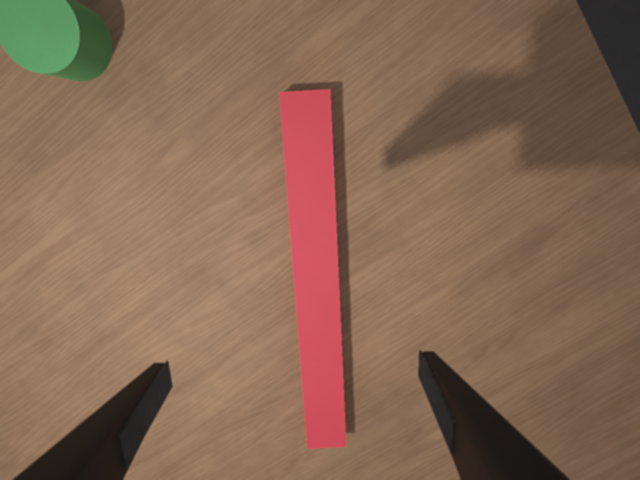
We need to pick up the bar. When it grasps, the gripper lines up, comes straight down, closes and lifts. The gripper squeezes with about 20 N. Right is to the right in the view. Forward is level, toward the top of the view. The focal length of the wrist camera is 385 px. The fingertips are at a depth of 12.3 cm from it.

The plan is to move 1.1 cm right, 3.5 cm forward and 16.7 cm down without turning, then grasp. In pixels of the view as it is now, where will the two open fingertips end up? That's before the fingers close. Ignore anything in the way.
(265, 188) and (376, 183)

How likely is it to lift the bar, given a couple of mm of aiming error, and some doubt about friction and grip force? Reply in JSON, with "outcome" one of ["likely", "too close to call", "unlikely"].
{"outcome": "likely"}

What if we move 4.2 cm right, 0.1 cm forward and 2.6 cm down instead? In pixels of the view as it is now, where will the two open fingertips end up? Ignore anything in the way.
(304, 328) and (509, 320)

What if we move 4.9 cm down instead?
(210, 306) and (389, 298)
